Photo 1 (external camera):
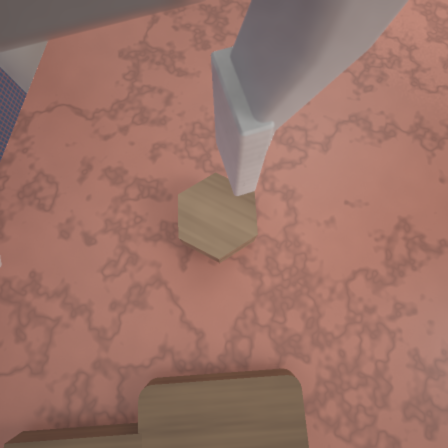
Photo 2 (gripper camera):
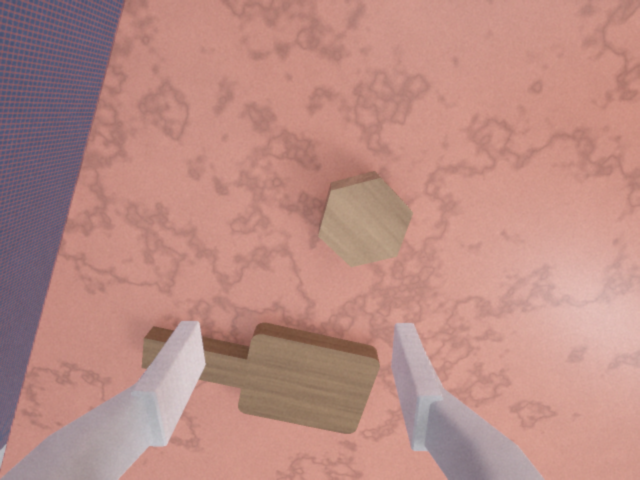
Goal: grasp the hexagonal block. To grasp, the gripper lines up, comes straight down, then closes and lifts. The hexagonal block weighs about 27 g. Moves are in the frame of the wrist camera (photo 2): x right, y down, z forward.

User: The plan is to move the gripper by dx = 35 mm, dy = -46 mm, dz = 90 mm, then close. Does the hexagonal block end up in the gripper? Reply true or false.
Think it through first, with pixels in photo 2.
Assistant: Open fingertips: (313, 219) and (420, 220)
Their height above the table: 12 mm
Way in: clear.
The fingers overlap it by 12 mm from their tips.
Width at the pads: 51 mm
Once gripped, the pads press on it about 5° from head-on.
Weight: about 27 g
Center of mass: (363, 218), 1 mm horizontally from the middle of where it's gripped
The pads can hold that.
Answer: true

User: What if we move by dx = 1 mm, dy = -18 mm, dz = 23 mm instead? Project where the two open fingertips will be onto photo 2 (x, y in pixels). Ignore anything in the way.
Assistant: (223, 282) and (381, 283)

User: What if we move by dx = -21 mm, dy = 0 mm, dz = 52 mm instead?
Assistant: (196, 311) and (327, 312)
